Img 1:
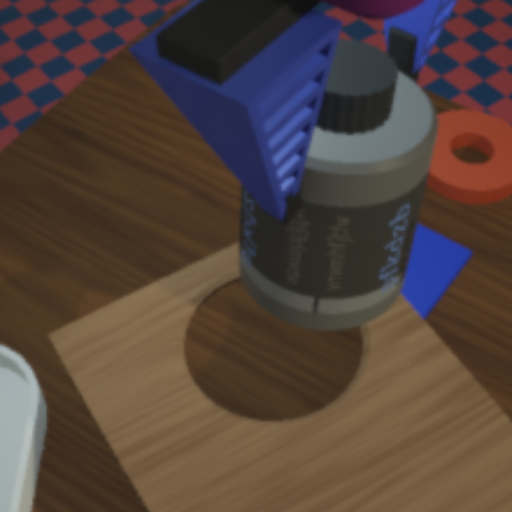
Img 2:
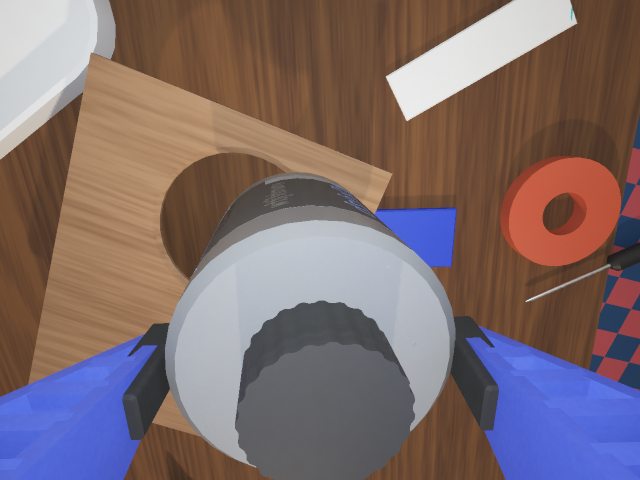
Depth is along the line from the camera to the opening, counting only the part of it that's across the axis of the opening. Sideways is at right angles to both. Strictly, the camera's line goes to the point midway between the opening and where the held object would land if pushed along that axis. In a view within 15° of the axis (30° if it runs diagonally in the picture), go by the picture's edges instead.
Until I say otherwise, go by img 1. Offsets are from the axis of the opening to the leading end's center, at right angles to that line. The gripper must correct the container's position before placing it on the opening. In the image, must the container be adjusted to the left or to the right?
To the left
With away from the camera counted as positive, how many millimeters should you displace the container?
-16 mm
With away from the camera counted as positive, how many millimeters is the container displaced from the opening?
16 mm
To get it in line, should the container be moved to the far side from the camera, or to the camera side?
To the camera side, 16 mm.
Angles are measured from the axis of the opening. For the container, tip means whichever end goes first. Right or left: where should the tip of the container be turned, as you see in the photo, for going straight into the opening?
right
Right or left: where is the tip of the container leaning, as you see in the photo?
left
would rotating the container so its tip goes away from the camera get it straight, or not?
yes
